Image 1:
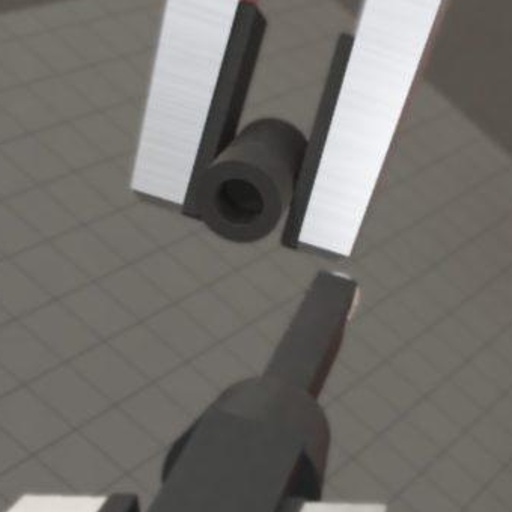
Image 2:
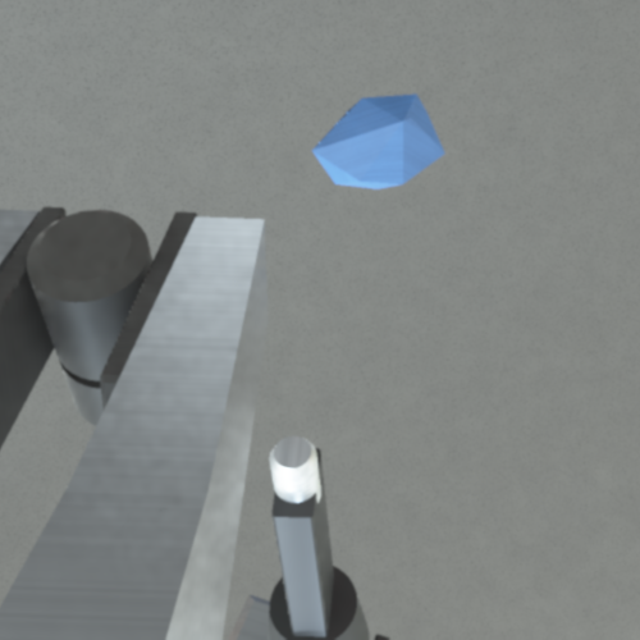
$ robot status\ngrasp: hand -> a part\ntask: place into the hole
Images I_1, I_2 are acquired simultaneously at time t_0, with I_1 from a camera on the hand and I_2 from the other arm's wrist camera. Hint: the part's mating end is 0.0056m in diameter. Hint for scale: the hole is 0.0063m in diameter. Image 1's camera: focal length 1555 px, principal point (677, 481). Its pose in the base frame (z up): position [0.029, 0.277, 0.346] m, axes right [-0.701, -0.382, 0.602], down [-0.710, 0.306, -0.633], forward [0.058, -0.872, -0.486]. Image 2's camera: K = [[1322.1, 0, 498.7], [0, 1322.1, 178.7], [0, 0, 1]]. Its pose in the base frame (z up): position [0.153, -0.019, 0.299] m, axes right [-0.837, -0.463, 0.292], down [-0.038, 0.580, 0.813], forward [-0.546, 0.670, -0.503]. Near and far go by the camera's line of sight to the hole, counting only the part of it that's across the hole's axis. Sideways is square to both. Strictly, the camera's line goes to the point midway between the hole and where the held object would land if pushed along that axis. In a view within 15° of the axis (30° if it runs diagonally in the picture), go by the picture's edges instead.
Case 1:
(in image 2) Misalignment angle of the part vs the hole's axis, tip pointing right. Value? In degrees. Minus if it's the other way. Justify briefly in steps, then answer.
Tip at (292, 452)
50 mm back along its center line: (316, 628)
If it were straight, that would be at (316, 628)
The difference has a component of 0.0 px left
At about 7.01 px/mm, that's 0.0 / 7.01 = 0.0 mm
Its rear end leans asin(0.0 / 50) = 0° that way
=> 0
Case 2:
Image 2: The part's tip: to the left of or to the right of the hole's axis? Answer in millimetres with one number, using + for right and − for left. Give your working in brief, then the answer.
Tip at (292, 452), hole at (126, 385)
Gap along the axis ≈ 15.5 mm
Pushed straight in, it lands at (282, 379)
Its miss has a component of 153.3 px right
Scale that way ≈ 9.49 px/mm
Offset = 153.3 / 9.49 = 16.2 mm
=> 16.2
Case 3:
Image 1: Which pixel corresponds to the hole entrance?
(238, 202)
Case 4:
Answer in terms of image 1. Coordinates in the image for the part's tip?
(338, 290)
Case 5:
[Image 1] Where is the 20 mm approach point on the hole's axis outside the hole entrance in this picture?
(200, 251)
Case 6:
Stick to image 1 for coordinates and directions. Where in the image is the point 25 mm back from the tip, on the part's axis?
(300, 368)
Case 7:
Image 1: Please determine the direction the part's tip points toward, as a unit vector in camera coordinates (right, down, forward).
[-0.02, -0.46, 0.89]
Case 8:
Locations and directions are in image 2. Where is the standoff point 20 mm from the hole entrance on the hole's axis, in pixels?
(154, 477)
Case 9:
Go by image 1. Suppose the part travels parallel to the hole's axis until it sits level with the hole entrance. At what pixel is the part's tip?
(358, 250)
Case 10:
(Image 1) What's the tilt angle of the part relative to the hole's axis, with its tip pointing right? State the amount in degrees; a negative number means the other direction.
0
